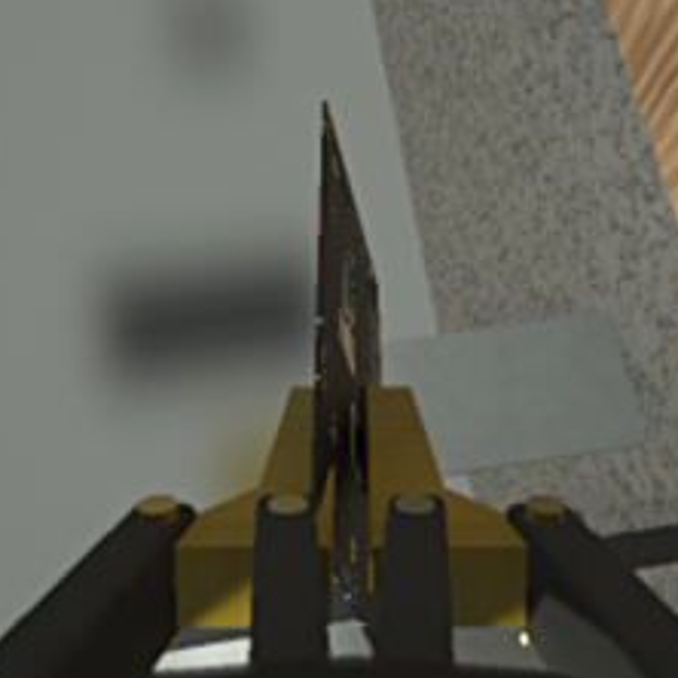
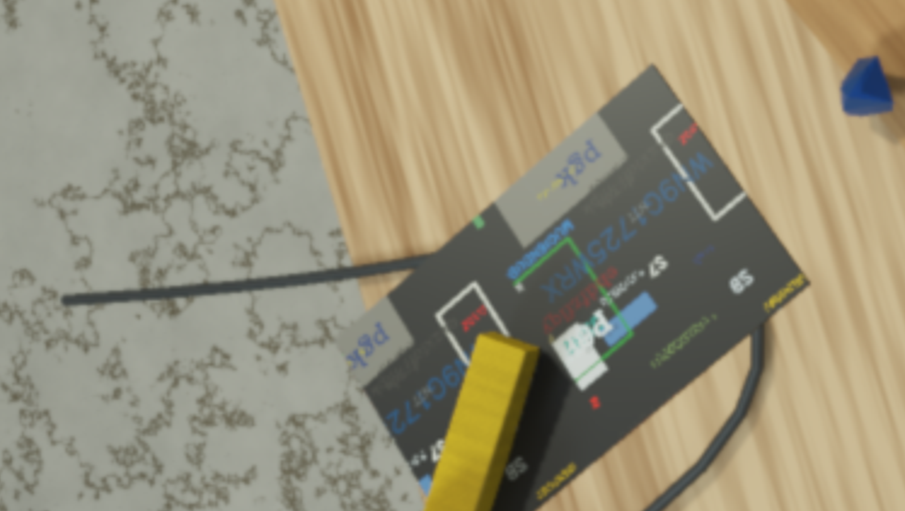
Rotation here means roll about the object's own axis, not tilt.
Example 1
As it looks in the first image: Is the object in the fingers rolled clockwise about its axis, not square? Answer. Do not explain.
No
